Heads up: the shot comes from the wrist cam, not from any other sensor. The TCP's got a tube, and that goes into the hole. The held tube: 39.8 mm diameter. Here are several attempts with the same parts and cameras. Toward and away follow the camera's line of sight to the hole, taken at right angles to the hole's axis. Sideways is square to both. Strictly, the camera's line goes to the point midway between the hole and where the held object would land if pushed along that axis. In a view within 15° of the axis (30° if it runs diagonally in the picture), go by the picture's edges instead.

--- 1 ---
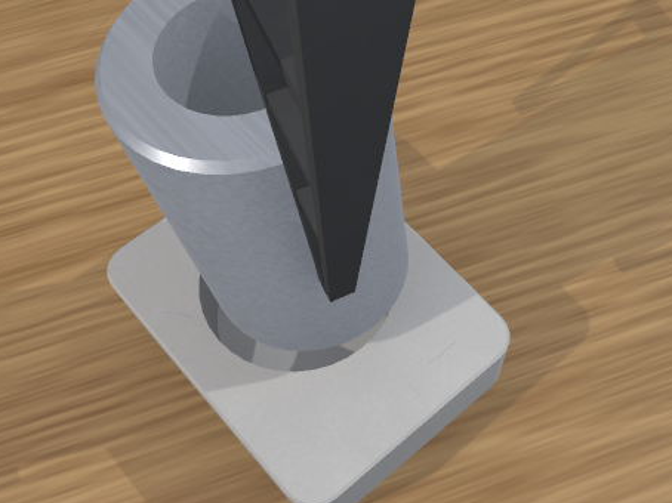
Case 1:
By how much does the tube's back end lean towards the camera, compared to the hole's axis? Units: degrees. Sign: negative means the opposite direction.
-3.2

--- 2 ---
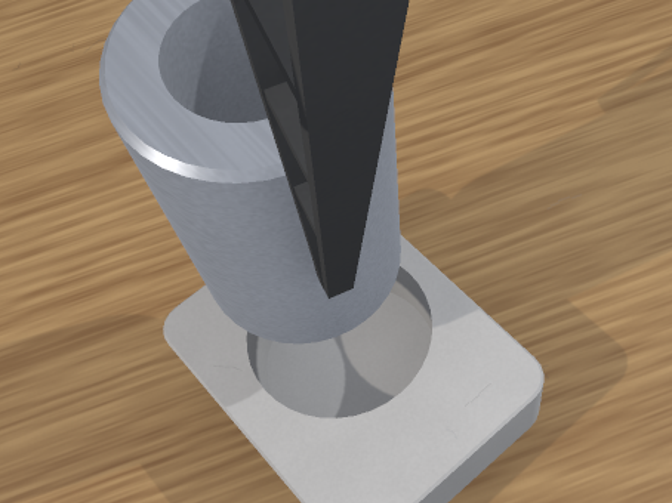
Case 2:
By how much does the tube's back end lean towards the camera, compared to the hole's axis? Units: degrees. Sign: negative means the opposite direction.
5.2

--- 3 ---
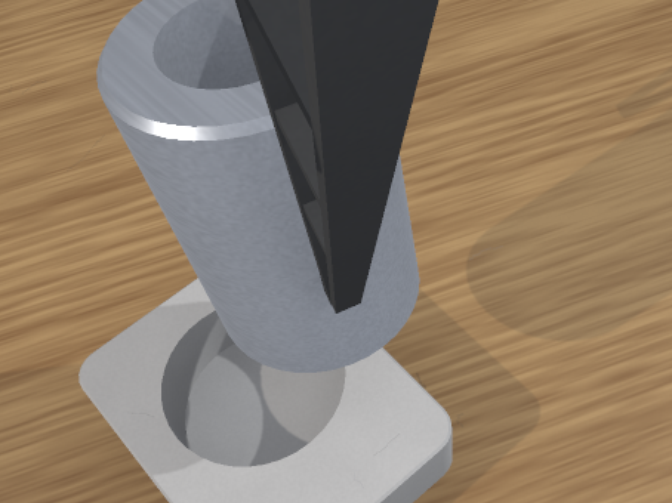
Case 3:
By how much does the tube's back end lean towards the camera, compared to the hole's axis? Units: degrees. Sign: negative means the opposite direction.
-7.4

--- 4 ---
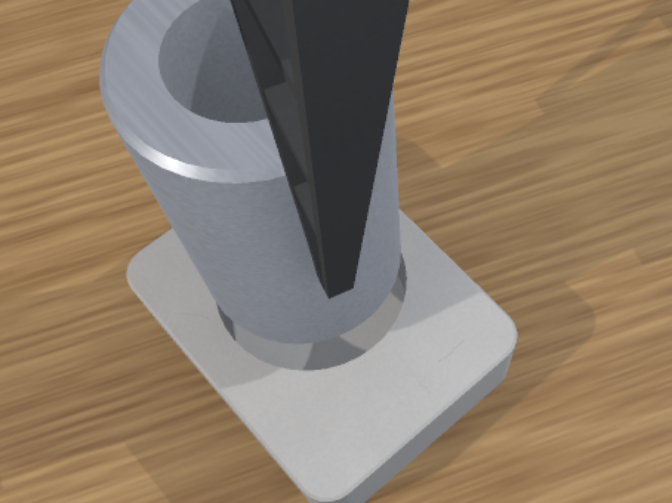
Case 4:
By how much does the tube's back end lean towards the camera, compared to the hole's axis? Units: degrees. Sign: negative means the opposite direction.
0.0

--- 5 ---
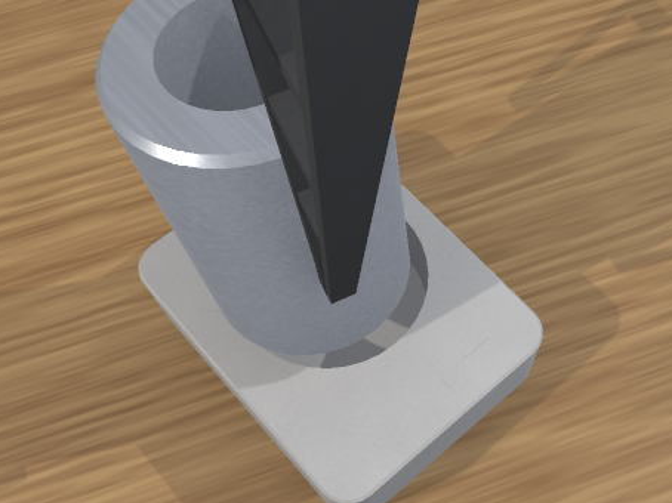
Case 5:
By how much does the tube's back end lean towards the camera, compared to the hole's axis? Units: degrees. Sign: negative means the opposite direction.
-5.0
